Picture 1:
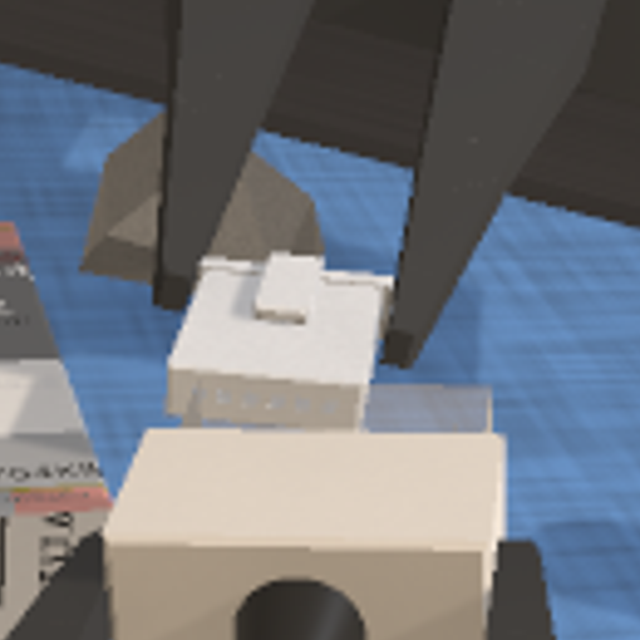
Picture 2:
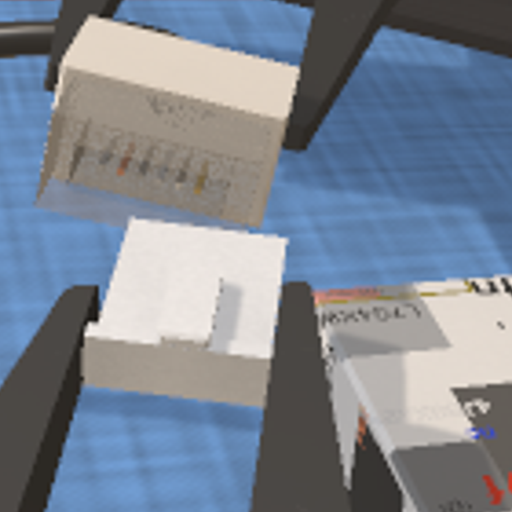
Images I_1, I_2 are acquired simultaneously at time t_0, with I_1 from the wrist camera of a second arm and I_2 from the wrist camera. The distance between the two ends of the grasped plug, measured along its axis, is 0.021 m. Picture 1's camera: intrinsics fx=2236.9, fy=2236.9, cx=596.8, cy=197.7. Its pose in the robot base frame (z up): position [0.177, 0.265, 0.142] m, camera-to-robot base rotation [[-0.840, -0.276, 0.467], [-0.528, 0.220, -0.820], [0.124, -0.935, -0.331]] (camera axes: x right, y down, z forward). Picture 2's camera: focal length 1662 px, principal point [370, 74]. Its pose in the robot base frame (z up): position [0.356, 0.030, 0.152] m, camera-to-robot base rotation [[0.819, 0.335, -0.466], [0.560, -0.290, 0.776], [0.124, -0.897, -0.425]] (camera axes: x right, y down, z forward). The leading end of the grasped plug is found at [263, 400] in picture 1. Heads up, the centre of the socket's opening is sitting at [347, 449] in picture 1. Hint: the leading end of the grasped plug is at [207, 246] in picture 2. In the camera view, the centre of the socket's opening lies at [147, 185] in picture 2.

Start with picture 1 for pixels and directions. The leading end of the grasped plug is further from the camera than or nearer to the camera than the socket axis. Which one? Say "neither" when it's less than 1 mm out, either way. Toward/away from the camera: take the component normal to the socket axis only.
further
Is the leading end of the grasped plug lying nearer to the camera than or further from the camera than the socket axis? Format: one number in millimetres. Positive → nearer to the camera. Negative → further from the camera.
-3
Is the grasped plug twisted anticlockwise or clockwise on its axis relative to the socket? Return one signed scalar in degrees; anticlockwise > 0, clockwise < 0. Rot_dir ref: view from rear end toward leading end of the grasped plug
6
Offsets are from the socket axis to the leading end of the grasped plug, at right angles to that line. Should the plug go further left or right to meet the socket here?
right
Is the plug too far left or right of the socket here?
left
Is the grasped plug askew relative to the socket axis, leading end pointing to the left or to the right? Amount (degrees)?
1 degree right
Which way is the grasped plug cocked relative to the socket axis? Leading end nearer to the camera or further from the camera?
nearer
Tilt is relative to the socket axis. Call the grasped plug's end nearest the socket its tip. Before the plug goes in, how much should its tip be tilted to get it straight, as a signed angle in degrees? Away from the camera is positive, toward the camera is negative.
+3°
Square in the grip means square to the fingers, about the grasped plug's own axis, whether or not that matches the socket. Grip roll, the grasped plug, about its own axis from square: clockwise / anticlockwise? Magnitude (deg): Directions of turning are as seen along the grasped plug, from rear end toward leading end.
9 degrees clockwise
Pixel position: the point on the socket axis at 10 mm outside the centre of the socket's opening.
[364, 385]
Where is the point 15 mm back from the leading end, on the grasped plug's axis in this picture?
[286, 322]
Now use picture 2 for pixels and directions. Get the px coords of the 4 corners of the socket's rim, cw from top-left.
[75, 144], [228, 181], [217, 226], [66, 189]
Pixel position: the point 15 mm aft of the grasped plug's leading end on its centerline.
[188, 333]
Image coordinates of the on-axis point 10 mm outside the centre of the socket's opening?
[128, 231]
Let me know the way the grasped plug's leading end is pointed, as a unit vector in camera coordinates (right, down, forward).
[0.02, -0.41, 0.91]
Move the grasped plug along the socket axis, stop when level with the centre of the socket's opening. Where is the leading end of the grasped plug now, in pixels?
[218, 208]
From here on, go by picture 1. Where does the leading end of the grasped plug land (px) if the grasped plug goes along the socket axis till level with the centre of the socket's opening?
[245, 453]
